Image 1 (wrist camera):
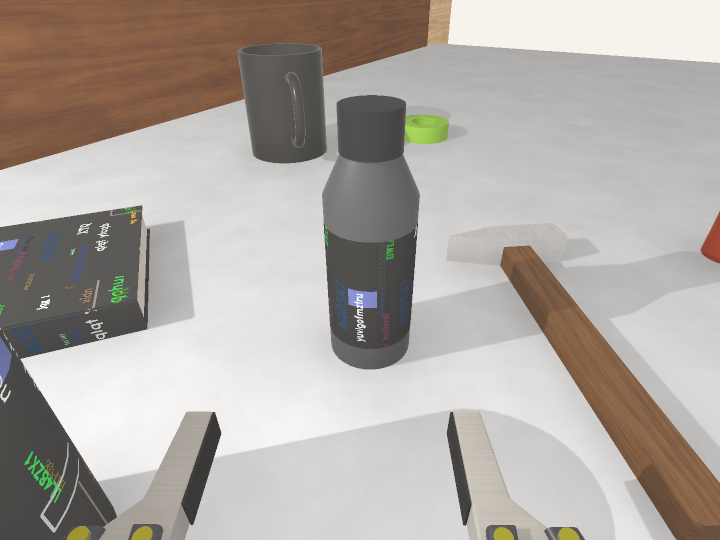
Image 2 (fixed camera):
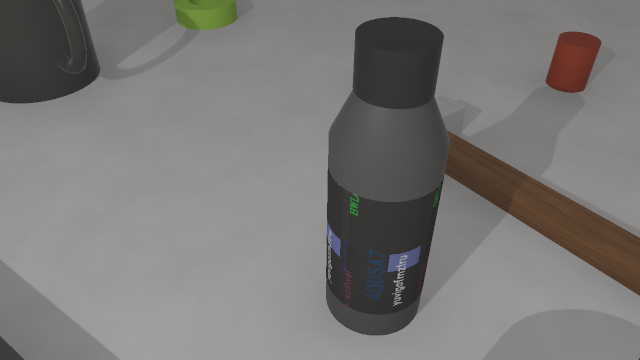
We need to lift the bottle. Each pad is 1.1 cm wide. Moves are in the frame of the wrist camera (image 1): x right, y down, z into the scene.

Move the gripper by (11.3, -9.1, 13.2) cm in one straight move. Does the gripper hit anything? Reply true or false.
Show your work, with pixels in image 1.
Path of the gripper's tip: (333, 422) to (530, 199)
Height above the table: 5.7 cm to 5.7 cm
After 9.1 cm, a finger hits the bottle at (372, 273).
Answer: true

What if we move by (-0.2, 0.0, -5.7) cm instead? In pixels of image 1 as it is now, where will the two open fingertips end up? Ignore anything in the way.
(109, 531) and (503, 532)

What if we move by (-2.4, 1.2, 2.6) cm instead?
(177, 429) and (369, 429)

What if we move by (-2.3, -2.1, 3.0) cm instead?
(183, 339) and (371, 339)

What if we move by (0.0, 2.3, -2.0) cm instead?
(194, 535) and (463, 536)

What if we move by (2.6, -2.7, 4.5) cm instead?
(315, 320) and (488, 320)

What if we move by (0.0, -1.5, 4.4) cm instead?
(253, 348) and (426, 348)

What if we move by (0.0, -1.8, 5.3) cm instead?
(257, 339) and (423, 339)
